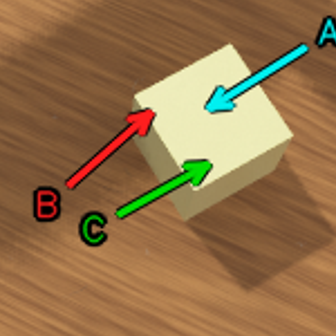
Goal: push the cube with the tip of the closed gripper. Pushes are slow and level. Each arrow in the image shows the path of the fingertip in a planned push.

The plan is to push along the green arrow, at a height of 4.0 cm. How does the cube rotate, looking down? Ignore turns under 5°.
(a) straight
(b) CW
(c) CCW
c
